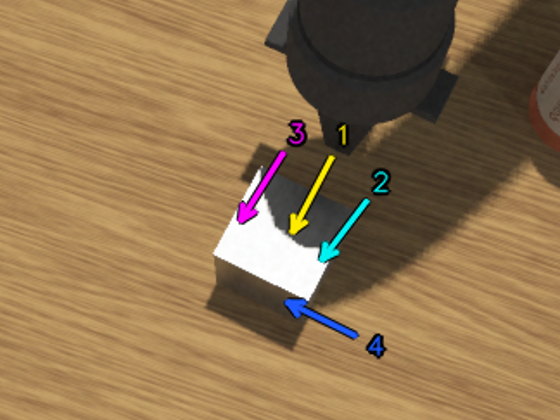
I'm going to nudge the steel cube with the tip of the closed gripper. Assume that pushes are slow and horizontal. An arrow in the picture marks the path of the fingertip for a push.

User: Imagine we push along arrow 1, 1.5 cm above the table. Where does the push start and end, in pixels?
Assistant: From [331, 157] to [292, 231]

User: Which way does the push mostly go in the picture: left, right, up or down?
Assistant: down

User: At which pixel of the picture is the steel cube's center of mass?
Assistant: [281, 248]

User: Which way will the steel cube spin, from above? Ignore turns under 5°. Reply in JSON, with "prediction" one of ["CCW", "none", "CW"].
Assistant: {"prediction": "none"}
